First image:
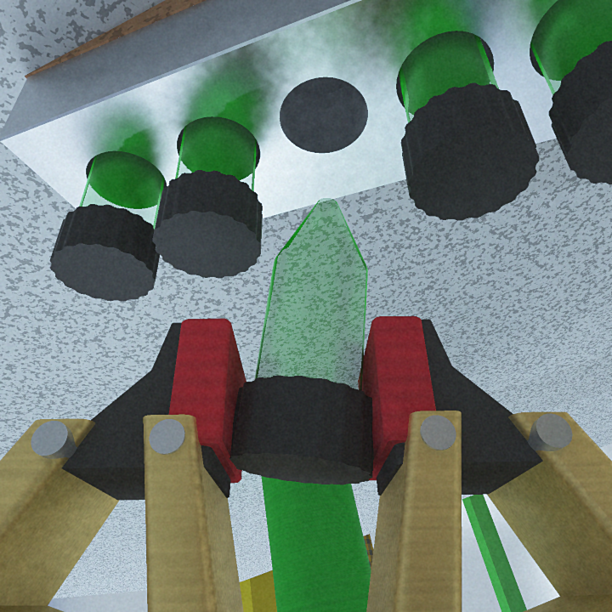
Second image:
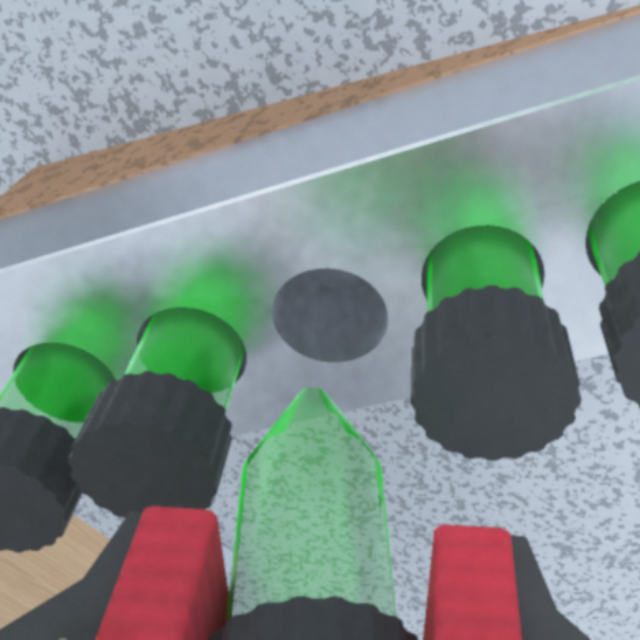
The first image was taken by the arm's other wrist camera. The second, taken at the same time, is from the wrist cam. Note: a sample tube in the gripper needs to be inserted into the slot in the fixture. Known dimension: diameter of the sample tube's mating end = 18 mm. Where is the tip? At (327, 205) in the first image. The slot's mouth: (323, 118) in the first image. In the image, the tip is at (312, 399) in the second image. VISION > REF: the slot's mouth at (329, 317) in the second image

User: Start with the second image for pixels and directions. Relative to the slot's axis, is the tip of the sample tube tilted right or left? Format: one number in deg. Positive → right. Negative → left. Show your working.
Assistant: Tip at (312, 399)
30 mm back along its center line: (312, 569)
If it were straight, that would be at (281, 577)
The difference has a component of 29.2 px right
At about 8.81 px/mm, that's 29.2 / 8.81 = 3.3 mm
Its rear end leans asin(3.3 / 30) = 6° that way, so its tip points left
=> -6

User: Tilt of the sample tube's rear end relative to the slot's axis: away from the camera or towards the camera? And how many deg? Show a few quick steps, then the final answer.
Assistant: Tip at (312, 399)
30 mm back along its center line: (312, 569)
If it were straight, that would be at (281, 577)
The difference has a component of 11.0 px towards the camera
At about 5.33 px/mm, that's 11.0 / 5.33 = 2.1 mm
Its rear end leans asin(2.1 / 30) = 4° that way, so its tip points away from the camera
=> Towards, 4°

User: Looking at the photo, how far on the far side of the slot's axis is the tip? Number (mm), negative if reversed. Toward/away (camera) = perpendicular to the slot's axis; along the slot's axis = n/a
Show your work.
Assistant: The second image: tip at (312, 399), slot at (329, 317)
The first image: tip at (327, 205), slot at (323, 118)
Let g be the gap along the axis, d the offset away from the second image's camera, and s the offset to the right in the second image
s ≈ -0.5 mm
In the second image it looks 12.1 mm out along the axis: 0.6 g + 0.8 d = 12.1
In the first image it looks 16.8 mm out along the axis: 0.6 g - 0.78 d - 0.18 s = 16.8
Solving: g = 24.1 mm, d = -2.9 mm
=> -2.9

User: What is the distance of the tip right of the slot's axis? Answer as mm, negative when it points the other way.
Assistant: -0.5

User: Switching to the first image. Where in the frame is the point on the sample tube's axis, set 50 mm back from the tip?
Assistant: (301, 450)

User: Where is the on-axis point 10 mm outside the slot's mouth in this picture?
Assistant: (325, 147)

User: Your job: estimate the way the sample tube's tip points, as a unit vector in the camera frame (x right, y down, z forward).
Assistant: [0.10, -0.87, 0.48]

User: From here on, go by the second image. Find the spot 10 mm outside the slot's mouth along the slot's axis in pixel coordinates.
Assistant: (323, 353)

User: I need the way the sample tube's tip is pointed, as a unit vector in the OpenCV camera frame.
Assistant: [-0.06, -0.54, 0.84]

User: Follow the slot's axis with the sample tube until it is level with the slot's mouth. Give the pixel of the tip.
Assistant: (329, 303)

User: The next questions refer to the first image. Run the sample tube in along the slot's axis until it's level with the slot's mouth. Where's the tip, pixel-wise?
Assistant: (323, 129)
